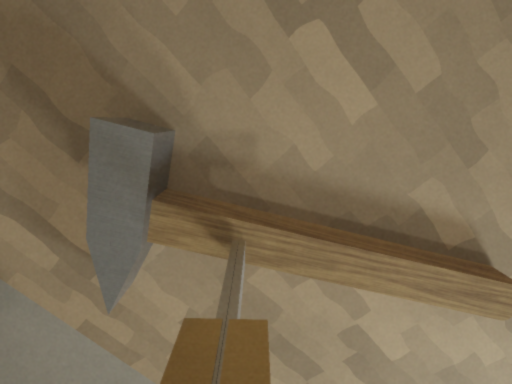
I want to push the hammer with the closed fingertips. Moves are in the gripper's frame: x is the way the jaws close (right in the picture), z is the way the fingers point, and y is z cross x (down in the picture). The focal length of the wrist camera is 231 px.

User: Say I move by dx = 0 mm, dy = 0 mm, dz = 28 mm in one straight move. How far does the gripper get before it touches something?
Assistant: About 4 mm
